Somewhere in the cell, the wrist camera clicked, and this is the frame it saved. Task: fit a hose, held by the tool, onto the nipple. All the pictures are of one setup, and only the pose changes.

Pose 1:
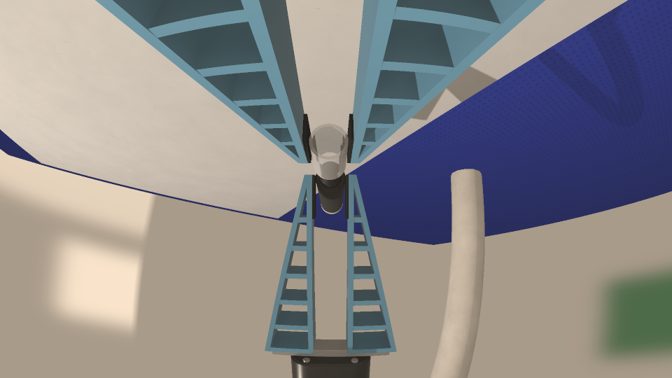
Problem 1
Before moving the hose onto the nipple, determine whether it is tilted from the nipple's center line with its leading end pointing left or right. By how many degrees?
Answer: 0°
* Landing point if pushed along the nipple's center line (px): [330, 171]
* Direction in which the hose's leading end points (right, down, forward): [0.00, 0.26, 0.97]

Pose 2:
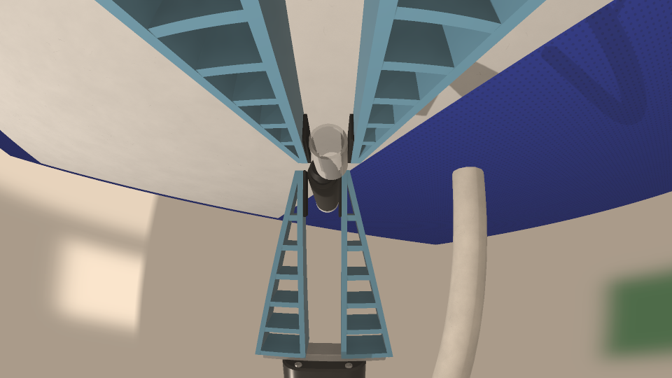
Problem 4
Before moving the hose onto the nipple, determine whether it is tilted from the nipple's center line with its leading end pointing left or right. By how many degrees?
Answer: Right, 2°
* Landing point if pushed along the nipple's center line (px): [331, 165]
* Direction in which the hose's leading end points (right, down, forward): [0.04, 0.26, 0.97]
